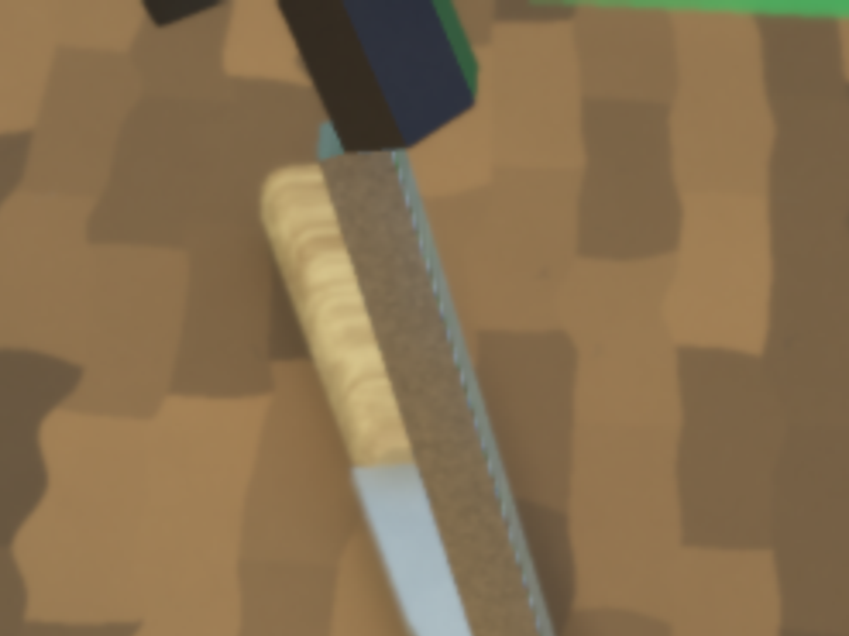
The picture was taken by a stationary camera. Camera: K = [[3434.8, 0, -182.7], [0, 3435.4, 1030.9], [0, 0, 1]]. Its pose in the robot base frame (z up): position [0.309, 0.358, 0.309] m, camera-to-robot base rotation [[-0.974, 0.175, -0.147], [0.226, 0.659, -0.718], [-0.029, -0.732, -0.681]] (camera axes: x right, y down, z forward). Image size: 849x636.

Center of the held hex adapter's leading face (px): (413, 112)
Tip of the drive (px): (355, 132)
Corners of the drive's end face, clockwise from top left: (320, 124), (393, 104), (390, 140), (316, 161)
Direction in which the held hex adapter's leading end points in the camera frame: [0.47, 0.69, 0.55]
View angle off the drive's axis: 64°
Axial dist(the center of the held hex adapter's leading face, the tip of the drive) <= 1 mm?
Yes
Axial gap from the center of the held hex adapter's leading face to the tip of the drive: 0.8 mm
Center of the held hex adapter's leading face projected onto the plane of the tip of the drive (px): (415, 119)
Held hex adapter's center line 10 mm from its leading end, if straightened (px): (380, 4)
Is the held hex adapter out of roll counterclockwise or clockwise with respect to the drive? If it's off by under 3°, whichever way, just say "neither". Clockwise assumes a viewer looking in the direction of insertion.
neither
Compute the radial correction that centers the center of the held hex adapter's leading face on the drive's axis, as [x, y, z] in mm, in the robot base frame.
[4.3, -2.5, -1.8]
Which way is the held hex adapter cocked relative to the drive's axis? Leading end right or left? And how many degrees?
6° right
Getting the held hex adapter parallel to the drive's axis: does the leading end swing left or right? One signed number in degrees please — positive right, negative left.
-6
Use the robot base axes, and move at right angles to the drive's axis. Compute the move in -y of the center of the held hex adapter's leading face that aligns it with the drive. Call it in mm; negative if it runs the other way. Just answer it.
2.5
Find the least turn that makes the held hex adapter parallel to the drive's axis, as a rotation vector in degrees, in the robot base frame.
[-2, -6, 0]
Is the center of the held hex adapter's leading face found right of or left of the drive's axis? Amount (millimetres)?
5.0 mm right
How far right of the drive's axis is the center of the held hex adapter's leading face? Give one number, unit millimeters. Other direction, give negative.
5.0
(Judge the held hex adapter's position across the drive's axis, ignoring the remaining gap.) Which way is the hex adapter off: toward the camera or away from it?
Toward the camera, 1.6 mm.
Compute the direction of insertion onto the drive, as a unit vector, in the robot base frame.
[-0.32, 0.13, -0.94]
